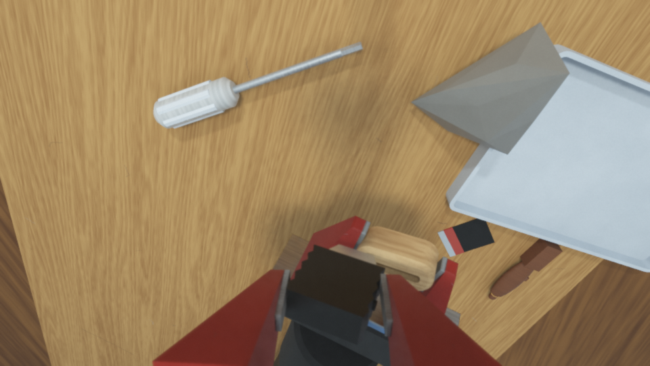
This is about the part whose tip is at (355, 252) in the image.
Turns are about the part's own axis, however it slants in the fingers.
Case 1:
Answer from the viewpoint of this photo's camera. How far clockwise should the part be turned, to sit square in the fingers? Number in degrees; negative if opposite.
-6

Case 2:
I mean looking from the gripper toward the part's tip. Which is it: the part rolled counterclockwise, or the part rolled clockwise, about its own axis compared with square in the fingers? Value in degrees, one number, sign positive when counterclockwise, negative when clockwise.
-6
